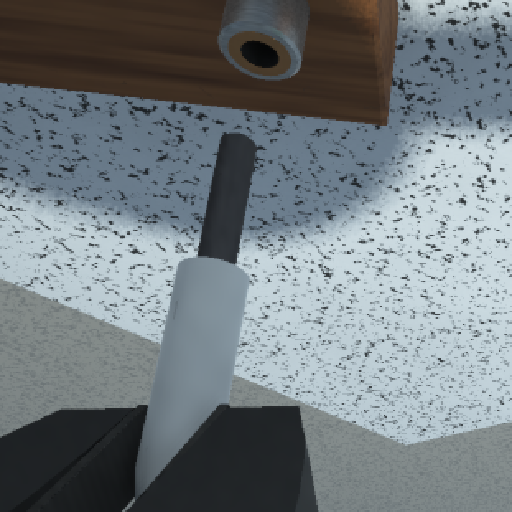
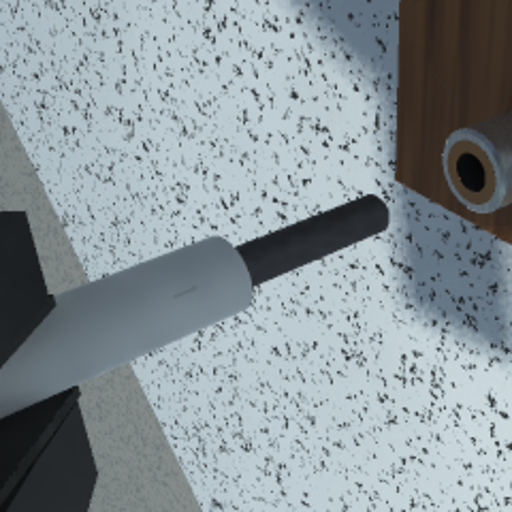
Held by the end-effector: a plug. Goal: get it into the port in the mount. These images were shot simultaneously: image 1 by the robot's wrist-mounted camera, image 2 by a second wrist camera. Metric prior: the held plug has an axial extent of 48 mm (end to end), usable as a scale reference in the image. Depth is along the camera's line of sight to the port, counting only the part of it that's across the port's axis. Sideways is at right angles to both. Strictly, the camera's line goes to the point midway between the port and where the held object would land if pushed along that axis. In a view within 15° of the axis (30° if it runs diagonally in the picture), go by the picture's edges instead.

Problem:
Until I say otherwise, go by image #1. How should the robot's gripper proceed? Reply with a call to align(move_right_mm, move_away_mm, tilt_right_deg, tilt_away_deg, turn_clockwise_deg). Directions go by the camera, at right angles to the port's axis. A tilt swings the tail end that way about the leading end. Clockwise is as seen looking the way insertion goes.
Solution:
align(0.5, 0.5, 0, 0, 0)
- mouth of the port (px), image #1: (260, 54)
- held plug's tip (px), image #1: (239, 140)
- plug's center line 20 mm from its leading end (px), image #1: (210, 290)
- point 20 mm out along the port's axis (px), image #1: (234, 188)
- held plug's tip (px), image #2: (380, 211)
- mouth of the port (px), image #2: (471, 172)
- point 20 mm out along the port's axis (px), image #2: (326, 231)
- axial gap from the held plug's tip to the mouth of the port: 13.7 mm
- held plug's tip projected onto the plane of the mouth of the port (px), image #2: (475, 172)
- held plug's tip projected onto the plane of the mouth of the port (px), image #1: (256, 50)
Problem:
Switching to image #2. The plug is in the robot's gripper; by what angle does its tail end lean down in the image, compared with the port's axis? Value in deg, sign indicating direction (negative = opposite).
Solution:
0
